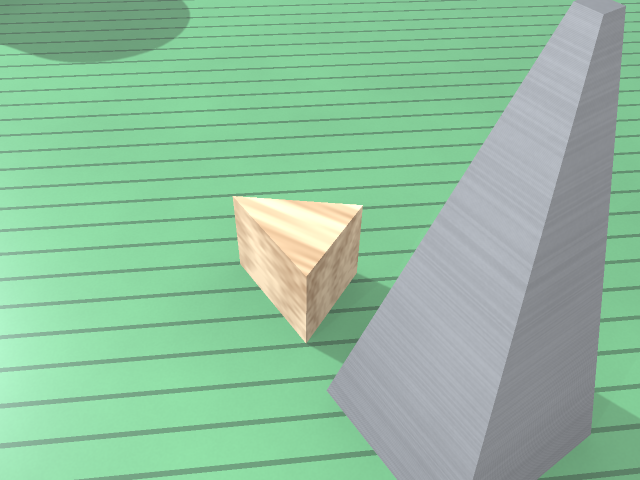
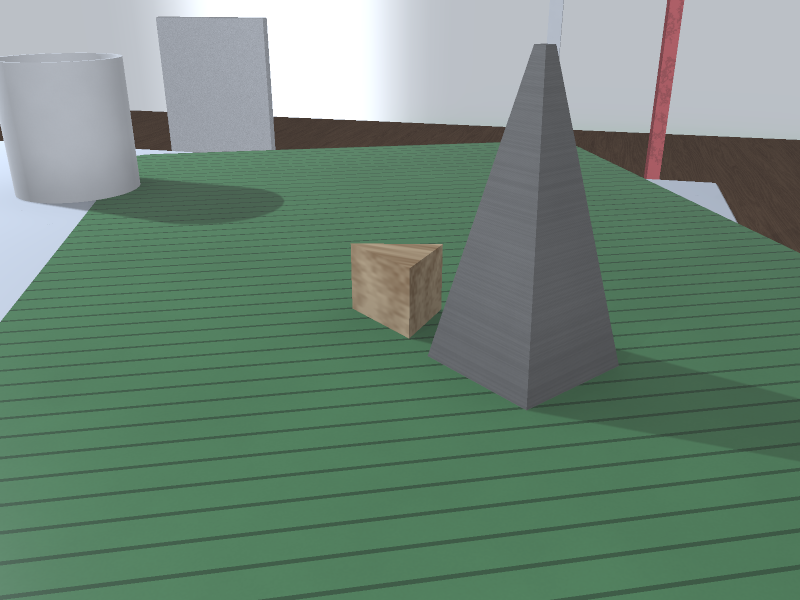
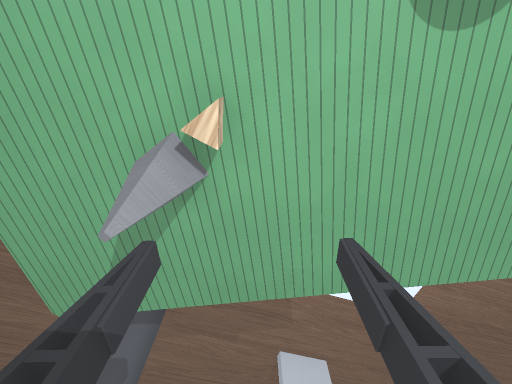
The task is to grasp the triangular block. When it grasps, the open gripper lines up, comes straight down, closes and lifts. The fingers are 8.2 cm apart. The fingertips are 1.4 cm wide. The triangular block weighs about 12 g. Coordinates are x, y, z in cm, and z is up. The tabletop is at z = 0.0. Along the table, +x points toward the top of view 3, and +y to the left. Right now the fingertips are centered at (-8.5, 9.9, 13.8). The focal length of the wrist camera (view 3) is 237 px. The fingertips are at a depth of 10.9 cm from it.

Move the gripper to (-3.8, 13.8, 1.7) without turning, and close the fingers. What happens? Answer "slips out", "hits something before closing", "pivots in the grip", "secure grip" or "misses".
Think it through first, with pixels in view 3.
Open fingertips: (156, 114) and (253, 113)
Their height above the table: 1.7 cm
Way in: clear.
The fingers overlap it by 1.4 cm from their tips.
Width at the pads: 2.5 cm
Once gripped, the pads press on it about 25° from head-on.
Weight: about 12 g
Center of mass: (208, 124), 0.8 cm horizontally from the middle of where it's gripped
The pads can hold that.
Answer: secure grip

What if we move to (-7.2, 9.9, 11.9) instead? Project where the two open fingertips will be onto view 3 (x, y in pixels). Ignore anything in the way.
(168, 207) and (329, 205)

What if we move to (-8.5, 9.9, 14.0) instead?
(157, 255) and (338, 252)

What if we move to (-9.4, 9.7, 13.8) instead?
(166, 268) and (339, 266)

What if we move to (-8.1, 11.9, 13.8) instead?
(112, 245) and (293, 242)

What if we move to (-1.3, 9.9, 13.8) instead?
(121, 78) and (368, 74)

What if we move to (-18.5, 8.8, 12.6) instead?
(205, 358) and (325, 357)

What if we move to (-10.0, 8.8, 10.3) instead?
(201, 235) and (333, 233)

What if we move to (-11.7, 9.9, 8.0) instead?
(195, 236) and (306, 234)
